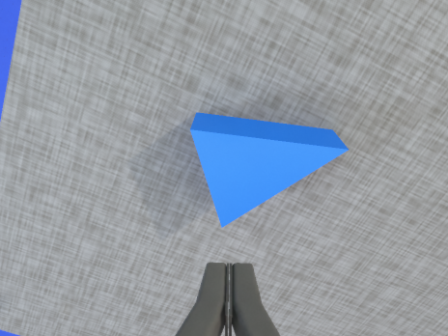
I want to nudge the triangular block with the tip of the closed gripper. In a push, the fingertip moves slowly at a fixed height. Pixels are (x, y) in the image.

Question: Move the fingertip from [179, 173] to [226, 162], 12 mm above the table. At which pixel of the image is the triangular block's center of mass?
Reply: [251, 159]

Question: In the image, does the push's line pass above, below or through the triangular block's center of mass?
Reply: Through it

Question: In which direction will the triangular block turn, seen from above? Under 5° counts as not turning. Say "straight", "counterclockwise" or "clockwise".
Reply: straight
